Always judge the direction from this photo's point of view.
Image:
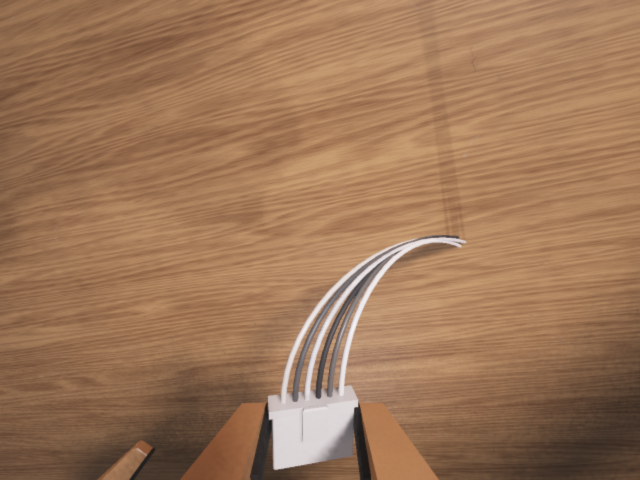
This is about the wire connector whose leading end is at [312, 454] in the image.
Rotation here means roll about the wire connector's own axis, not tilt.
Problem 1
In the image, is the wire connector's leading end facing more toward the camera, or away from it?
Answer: away
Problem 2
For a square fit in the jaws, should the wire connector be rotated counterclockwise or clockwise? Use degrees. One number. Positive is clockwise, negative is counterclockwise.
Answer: 12
